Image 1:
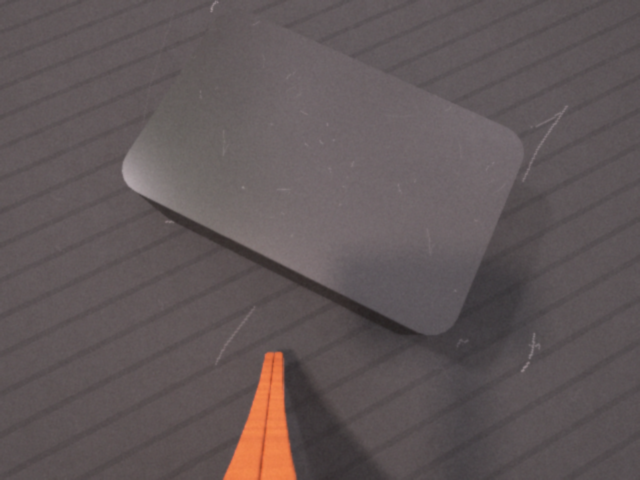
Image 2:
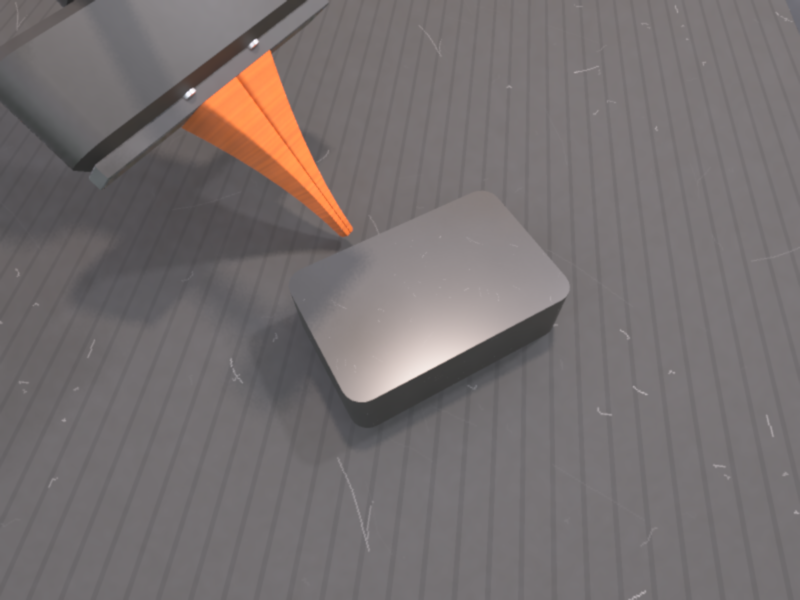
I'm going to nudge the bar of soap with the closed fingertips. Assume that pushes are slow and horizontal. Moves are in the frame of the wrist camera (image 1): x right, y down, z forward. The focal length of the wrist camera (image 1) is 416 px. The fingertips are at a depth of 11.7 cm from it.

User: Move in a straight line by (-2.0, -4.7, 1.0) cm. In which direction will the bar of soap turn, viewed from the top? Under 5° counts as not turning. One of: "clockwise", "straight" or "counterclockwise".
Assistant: clockwise

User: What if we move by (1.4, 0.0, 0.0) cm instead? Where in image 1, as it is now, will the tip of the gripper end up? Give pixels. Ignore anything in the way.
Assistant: (326, 357)
